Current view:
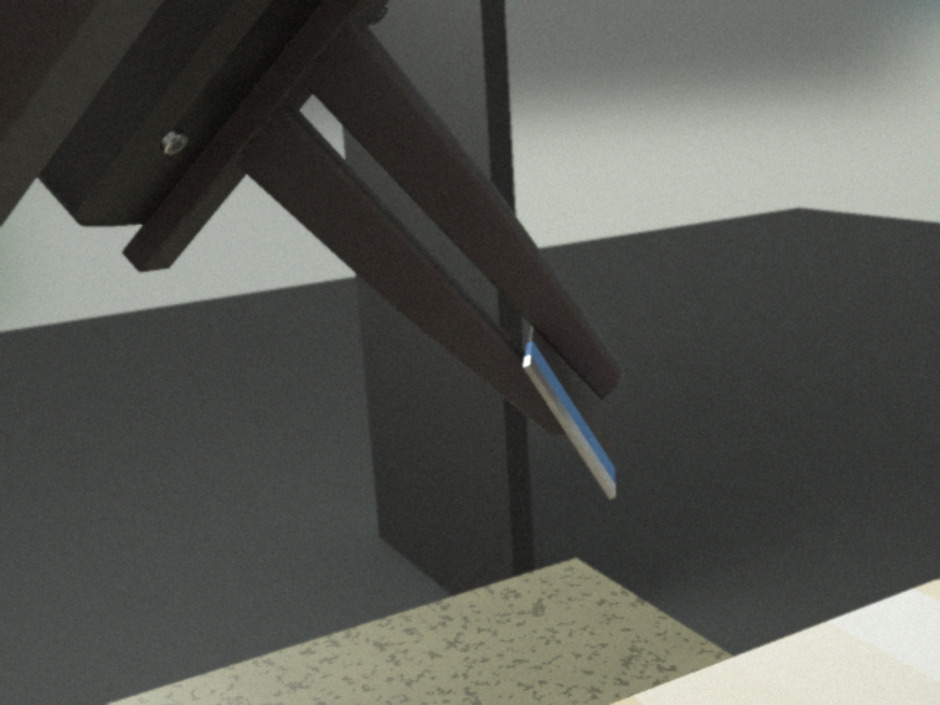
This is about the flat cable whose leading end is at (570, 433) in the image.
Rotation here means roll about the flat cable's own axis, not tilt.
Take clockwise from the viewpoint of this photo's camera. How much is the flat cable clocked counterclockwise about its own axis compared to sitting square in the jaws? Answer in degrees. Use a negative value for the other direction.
-16
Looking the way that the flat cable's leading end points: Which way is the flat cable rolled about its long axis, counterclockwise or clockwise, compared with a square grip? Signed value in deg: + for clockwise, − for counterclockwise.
-16
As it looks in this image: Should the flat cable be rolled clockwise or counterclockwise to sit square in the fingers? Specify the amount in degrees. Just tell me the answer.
16 deg counterclockwise
